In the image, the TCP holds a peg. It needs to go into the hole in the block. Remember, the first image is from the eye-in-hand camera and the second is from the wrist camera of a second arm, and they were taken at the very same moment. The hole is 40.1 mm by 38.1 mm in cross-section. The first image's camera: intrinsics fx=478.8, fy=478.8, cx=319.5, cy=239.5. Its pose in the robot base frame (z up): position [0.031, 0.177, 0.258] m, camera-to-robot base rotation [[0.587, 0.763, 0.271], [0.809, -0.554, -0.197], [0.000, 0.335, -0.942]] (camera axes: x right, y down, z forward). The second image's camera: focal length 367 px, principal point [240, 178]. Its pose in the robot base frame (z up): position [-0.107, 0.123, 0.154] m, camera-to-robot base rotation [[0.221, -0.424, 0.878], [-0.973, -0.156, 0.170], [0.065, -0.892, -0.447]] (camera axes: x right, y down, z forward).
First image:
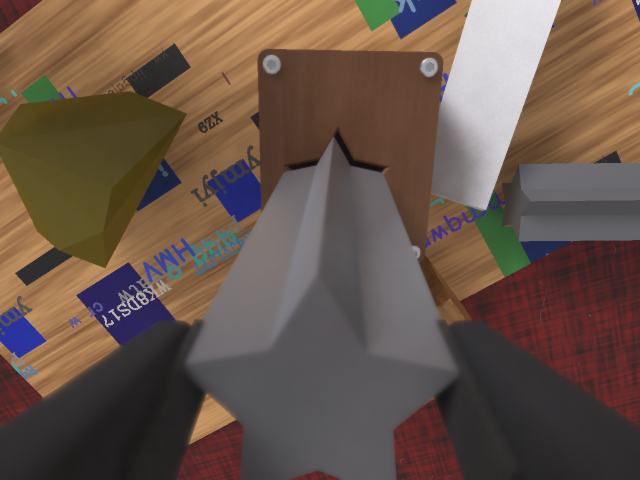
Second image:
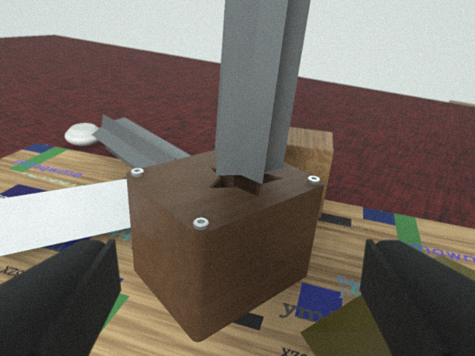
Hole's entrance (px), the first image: [336, 183]
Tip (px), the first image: [333, 188]
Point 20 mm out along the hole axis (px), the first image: [338, 195]
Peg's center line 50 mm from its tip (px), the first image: [330, 227]
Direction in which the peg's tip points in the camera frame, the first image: [0.04, -0.34, 0.94]
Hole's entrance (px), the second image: [242, 177]
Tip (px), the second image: [245, 166]
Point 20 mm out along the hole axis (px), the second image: [245, 143]
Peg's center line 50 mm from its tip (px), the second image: [256, 71]
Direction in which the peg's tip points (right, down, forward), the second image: [-0.09, 0.88, 0.47]
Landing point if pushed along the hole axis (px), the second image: [244, 178]
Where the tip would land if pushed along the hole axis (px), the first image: [332, 184]
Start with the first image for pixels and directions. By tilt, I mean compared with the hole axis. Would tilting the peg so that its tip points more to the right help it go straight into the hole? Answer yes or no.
no
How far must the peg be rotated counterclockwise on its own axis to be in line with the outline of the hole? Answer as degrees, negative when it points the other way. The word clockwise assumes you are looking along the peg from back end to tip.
-1.0
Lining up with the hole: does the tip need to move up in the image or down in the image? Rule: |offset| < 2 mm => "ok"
ok
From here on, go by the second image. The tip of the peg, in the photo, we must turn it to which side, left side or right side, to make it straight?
right
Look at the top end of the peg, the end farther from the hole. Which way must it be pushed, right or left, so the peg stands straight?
Left
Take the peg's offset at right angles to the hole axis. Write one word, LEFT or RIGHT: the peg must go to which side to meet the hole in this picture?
LEFT
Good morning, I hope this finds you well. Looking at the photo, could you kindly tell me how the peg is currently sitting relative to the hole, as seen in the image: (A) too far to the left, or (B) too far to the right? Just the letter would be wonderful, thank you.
B
